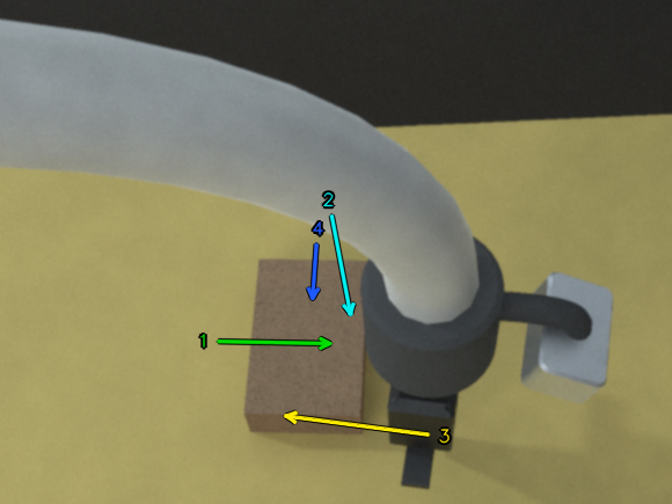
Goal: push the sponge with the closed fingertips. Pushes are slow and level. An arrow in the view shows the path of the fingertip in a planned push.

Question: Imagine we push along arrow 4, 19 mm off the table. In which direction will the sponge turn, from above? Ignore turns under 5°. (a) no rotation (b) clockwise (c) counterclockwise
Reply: a
